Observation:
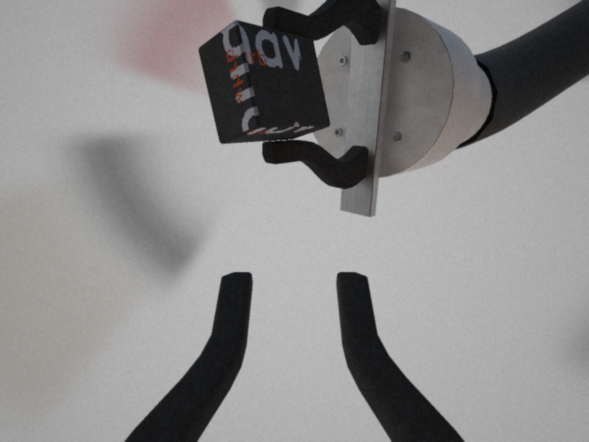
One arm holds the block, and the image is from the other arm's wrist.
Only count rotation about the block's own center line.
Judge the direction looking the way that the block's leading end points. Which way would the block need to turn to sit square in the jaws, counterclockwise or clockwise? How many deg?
18° counterclockwise
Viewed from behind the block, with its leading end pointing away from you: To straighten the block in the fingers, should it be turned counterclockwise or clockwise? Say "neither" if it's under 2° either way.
Counterclockwise
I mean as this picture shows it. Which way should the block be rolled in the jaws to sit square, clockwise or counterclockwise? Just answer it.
Clockwise
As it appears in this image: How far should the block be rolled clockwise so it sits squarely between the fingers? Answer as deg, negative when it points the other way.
18
